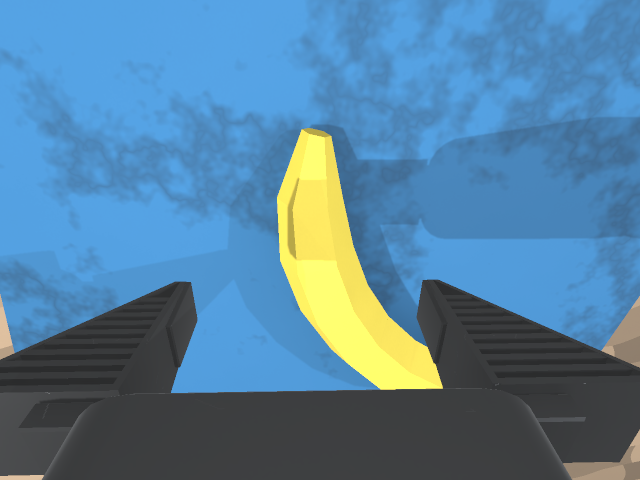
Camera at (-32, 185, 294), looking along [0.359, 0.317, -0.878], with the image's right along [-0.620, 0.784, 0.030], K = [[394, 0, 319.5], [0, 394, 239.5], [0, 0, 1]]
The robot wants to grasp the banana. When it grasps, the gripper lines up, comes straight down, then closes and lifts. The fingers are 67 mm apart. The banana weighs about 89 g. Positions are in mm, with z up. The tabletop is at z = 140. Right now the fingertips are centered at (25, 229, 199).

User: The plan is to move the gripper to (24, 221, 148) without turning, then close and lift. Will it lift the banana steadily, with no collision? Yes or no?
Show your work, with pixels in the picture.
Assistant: Open fingertips: (208, 212) and (373, 211)
Their height above the table: 8 mm
Way in: clear.
The fingers overlap it by 18 mm from their tips.
Width at the pads: 29 mm
Once gripped, the pads press on it about 10° from head-on.
Weight: about 89 g
Center of mass: (375, 321), 61 mm horizontally from the middle of where it's gripped
The pads can hold that.
Answer: Yes
